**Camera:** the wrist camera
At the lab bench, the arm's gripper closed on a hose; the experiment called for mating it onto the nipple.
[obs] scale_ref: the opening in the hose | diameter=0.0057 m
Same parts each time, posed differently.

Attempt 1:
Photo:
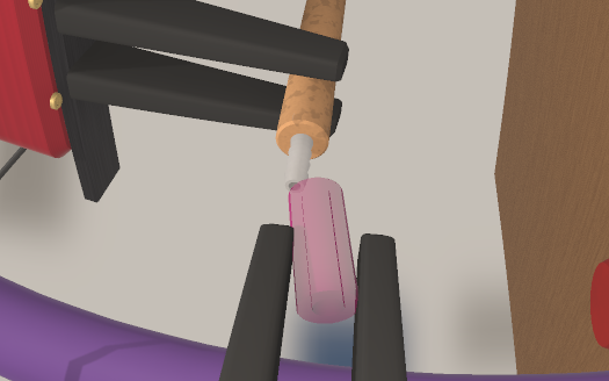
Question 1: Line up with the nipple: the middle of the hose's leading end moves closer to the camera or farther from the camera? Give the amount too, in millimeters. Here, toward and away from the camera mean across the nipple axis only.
farther, 5.1 mm
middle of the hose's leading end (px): (315, 195)
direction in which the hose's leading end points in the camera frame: [-0.15, -0.59, 0.80]

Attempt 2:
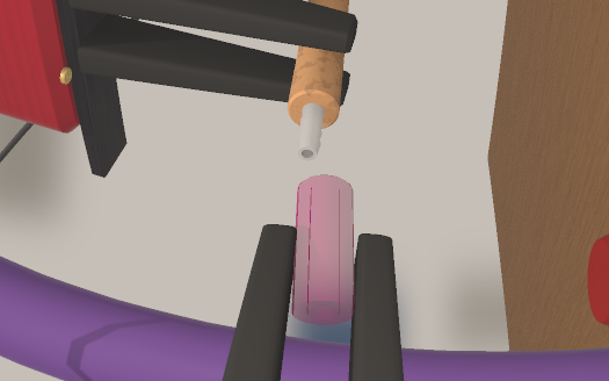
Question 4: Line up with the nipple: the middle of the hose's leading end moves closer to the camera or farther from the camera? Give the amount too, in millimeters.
farther, 3.9 mm
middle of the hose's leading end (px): (325, 190)
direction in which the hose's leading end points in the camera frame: [-0.04, -0.69, 0.72]

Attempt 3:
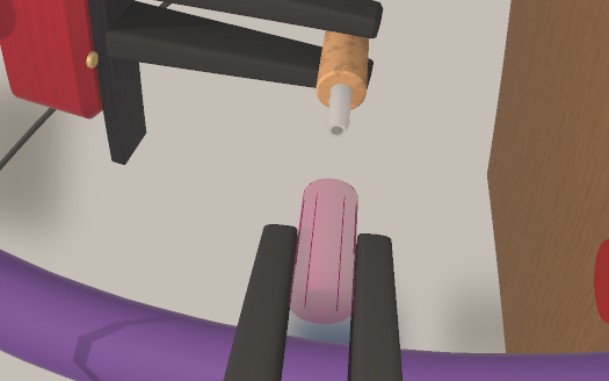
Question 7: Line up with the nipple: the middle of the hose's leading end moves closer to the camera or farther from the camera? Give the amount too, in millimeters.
closer, 0.2 mm
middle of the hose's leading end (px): (330, 196)
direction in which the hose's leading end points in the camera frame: [0.01, -0.57, 0.82]

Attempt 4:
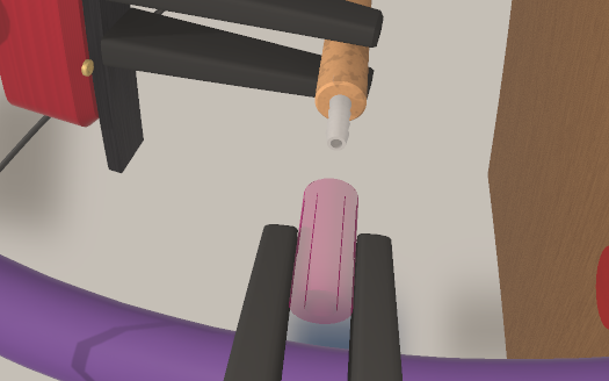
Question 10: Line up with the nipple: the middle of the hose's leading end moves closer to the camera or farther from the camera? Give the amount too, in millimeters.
0.0 mm
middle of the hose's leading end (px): (331, 196)
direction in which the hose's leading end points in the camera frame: [0.01, -0.57, 0.82]

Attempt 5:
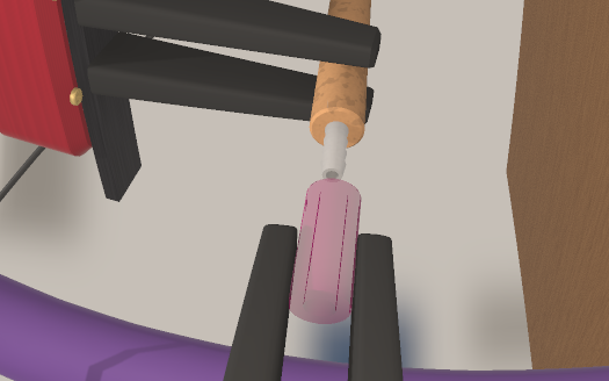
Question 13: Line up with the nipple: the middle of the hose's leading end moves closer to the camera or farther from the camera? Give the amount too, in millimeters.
closer, 1.0 mm
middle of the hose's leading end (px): (333, 196)
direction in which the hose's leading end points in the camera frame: [0.04, -0.57, 0.82]

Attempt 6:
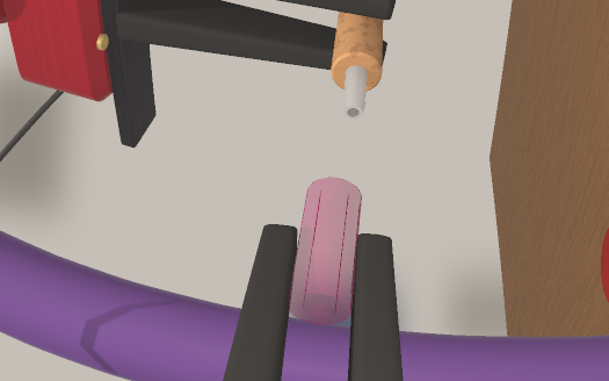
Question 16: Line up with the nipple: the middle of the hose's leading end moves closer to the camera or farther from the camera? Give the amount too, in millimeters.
closer, 2.9 mm
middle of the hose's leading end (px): (334, 194)
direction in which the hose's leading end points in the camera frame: [0.05, -0.61, 0.79]

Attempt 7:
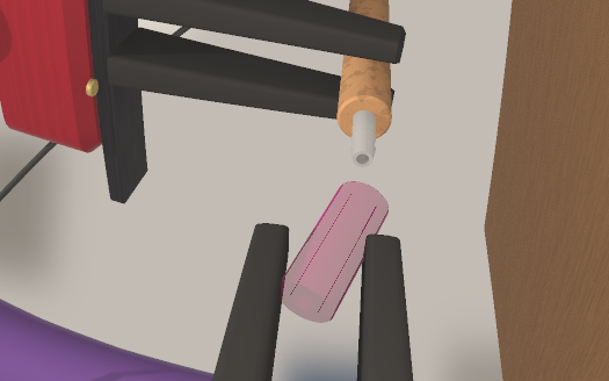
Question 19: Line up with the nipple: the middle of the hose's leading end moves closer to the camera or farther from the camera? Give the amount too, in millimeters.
closer, 4.3 mm
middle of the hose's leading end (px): (363, 201)
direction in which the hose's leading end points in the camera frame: [0.36, -0.53, 0.77]

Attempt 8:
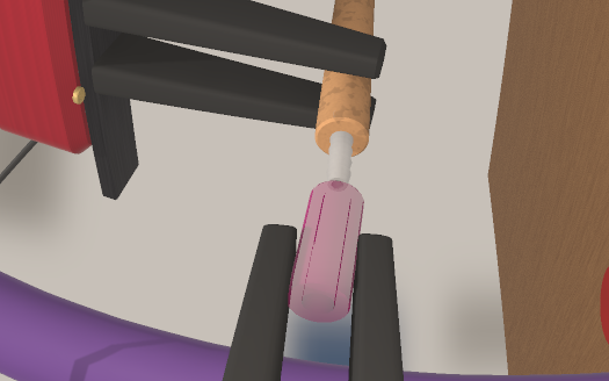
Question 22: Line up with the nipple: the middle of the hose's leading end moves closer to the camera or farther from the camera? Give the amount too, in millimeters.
farther, 1.2 mm
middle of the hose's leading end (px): (336, 200)
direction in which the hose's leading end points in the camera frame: [0.07, -0.50, 0.86]
